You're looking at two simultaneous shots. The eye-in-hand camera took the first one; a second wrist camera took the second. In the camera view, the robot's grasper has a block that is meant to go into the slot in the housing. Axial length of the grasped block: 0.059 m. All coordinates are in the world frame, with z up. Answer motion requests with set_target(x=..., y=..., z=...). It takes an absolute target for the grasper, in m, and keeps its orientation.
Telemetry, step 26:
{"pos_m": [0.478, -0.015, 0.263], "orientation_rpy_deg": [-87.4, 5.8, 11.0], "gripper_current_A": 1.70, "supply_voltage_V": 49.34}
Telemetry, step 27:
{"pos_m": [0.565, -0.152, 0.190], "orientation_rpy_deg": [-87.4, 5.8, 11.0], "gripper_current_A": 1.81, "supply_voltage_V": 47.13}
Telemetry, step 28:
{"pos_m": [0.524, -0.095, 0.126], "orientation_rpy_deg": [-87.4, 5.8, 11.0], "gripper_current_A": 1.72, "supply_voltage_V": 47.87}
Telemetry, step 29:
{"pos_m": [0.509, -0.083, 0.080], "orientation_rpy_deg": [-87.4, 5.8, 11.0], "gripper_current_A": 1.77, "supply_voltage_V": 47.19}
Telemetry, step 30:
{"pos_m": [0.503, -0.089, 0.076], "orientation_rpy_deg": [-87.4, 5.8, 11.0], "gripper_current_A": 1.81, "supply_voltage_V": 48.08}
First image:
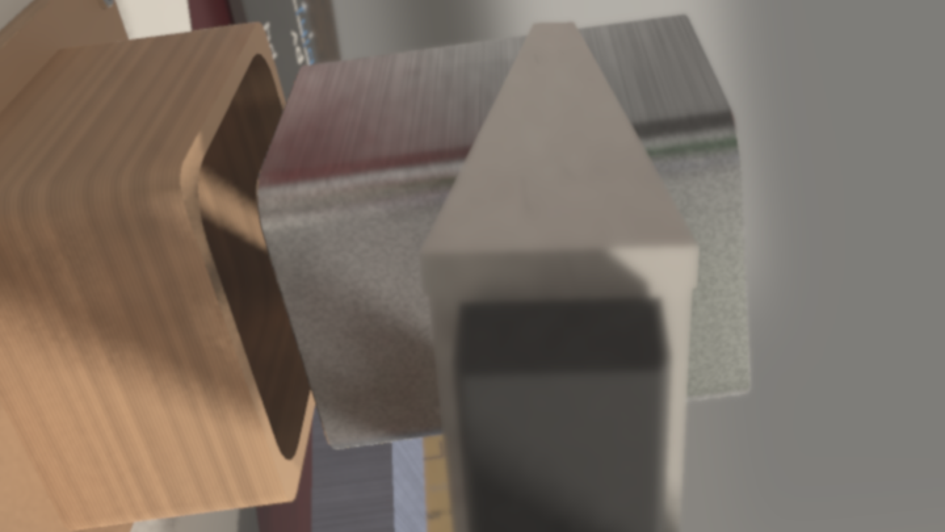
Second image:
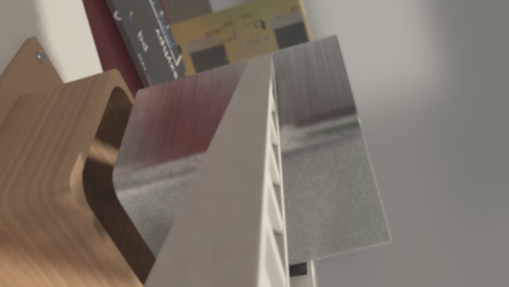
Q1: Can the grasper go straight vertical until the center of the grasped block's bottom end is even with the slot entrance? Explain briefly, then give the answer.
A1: Now at [0.503, -0.089, 0.076]
Move by [0.000, 0.000, -0.006]
x: 0.503 + 0.000 = 0.503
y: -0.089 + 0.000 = -0.089
z: 0.076 - 0.006 = 0.070
=> set_target(x=0.503, y=-0.089, z=0.070)
